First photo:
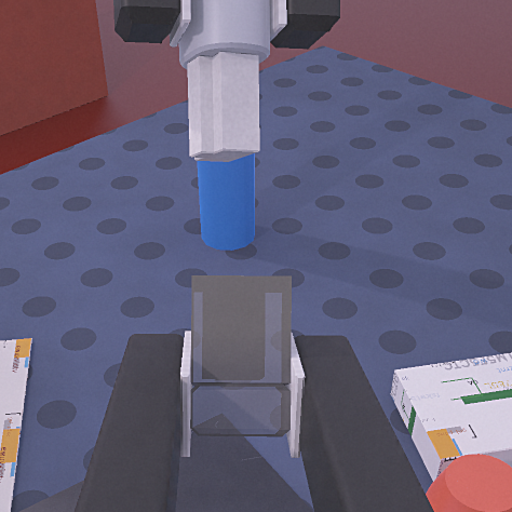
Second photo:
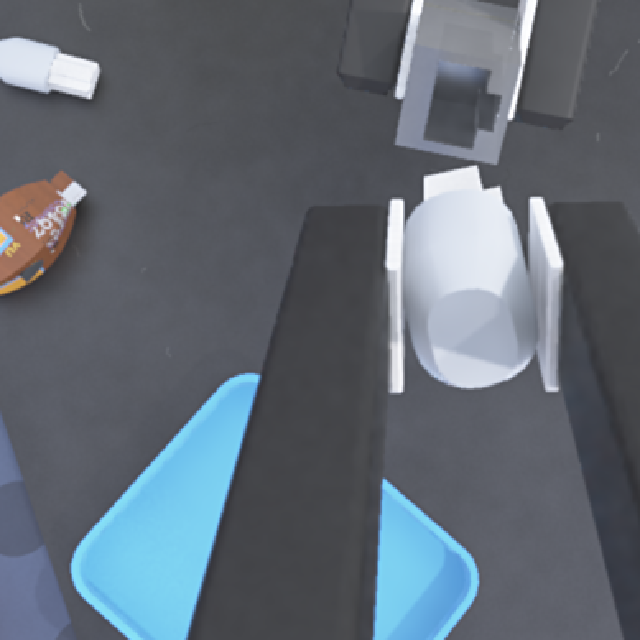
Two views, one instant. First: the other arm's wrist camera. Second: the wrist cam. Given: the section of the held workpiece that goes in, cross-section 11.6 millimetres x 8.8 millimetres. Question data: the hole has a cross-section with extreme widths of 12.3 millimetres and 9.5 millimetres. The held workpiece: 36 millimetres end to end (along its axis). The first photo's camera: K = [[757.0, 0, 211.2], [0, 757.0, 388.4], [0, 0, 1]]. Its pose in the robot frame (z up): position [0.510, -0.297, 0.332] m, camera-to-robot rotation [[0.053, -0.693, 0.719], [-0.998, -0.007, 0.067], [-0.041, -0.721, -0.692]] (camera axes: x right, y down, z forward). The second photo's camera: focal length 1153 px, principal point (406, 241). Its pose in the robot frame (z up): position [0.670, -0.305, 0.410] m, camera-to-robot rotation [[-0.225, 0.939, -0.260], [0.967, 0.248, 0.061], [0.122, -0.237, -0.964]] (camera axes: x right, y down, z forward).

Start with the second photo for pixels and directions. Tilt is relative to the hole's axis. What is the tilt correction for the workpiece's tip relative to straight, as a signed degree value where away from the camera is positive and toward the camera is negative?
-10°
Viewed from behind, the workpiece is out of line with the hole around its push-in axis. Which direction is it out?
Counterclockwise
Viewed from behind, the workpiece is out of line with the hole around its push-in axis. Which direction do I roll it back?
Clockwise
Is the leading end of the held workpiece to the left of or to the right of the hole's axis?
Right
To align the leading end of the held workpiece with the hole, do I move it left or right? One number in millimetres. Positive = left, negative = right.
1.7
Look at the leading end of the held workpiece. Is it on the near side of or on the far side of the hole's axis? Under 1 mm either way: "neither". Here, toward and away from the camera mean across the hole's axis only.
Far side
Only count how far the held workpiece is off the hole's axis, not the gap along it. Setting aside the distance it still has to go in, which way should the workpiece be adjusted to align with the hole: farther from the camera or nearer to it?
Nearer
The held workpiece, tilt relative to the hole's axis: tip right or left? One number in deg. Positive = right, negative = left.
-3
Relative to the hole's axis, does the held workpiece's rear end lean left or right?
Right
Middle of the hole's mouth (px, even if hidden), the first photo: (239, 284)
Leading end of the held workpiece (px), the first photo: (226, 156)
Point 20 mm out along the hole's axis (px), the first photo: (240, 160)
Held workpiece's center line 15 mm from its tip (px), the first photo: (224, 61)
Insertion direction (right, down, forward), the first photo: [-0.01, 1.00, -0.03]
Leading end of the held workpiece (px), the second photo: (460, 214)
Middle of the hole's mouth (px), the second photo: (456, 105)
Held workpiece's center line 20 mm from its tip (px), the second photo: (466, 274)
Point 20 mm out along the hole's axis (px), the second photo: (450, 171)
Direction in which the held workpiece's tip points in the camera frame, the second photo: [0.01, -0.35, 0.94]
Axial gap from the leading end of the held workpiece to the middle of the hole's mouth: 22.2 mm
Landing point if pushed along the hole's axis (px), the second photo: (466, 137)
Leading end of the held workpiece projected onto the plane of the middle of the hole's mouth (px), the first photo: (224, 289)
